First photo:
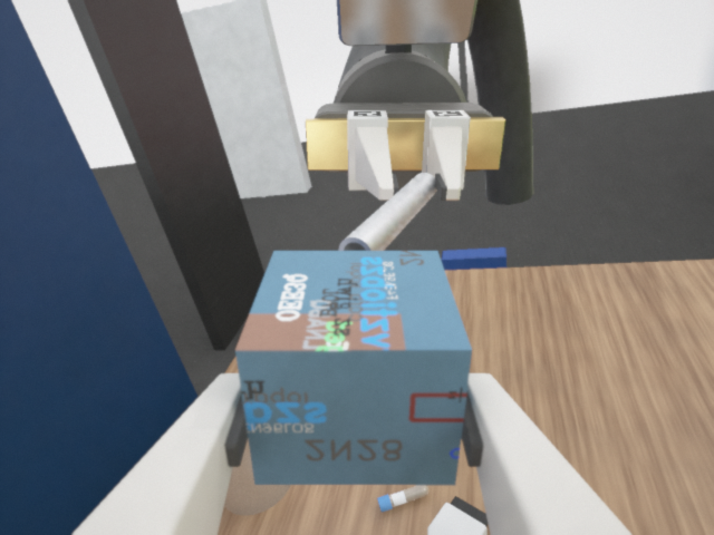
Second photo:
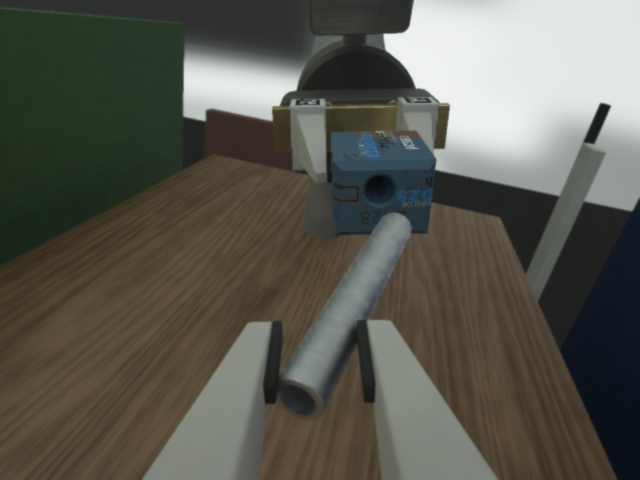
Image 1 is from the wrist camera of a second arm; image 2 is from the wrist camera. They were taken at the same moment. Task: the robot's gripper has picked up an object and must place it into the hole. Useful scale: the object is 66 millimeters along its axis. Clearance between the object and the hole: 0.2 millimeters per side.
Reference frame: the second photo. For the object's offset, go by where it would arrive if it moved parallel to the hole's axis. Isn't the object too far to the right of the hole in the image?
Yes
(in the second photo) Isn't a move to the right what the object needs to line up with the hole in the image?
No
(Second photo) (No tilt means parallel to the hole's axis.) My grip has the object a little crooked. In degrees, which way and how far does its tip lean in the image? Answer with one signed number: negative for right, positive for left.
-21°
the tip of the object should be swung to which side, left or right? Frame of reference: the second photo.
left
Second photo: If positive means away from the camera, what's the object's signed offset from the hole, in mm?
+2.6 mm
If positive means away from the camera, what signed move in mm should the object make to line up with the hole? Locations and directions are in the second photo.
-2.6 mm
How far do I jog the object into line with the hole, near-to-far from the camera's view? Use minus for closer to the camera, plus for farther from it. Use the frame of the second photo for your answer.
-2.6 mm
